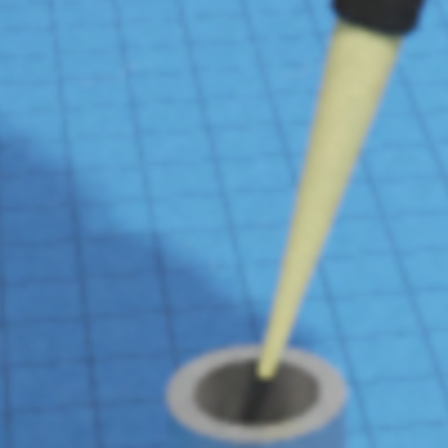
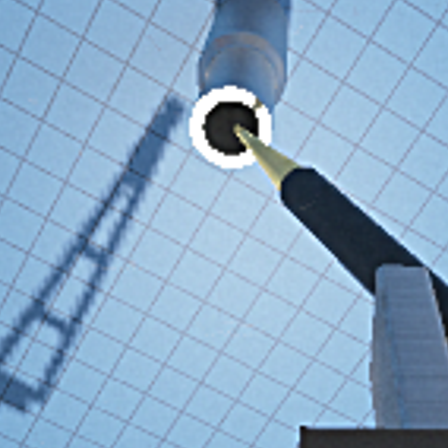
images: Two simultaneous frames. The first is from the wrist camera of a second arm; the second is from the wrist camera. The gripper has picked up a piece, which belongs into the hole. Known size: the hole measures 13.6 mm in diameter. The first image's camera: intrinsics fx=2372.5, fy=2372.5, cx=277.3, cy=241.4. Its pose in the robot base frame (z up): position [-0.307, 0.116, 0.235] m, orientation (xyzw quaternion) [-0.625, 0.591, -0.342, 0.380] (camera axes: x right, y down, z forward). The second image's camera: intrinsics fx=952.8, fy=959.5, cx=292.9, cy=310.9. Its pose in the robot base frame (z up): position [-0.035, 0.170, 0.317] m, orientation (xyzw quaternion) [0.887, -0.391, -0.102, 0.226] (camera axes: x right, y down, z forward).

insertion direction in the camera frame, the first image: [0.02, 0.88, 0.48]
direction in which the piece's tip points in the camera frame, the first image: [-0.28, 0.93, 0.25]

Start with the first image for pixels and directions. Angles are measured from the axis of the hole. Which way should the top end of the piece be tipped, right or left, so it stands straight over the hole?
It should be tipped left.
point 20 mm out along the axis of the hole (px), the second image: [225, 157]
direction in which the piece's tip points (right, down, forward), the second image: [-0.37, -0.45, 0.81]
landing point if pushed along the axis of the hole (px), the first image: [265, 385]
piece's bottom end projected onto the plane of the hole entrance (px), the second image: [237, 126]
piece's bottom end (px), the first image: [265, 374]
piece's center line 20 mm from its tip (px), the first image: [318, 196]
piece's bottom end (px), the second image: [237, 128]
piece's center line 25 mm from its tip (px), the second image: [275, 164]
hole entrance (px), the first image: [256, 392]

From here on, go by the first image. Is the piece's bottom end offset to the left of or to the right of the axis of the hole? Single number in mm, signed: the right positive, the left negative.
1

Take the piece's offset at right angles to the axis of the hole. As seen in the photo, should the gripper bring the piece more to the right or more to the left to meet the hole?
It should bring it more to the left.

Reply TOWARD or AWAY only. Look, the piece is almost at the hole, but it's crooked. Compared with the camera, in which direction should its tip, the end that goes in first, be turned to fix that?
AWAY
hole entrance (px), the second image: [231, 128]
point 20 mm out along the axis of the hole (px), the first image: [251, 224]

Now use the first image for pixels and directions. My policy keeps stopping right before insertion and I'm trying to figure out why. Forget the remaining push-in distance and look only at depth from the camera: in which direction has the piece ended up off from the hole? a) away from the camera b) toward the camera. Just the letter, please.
a

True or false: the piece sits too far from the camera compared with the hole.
True
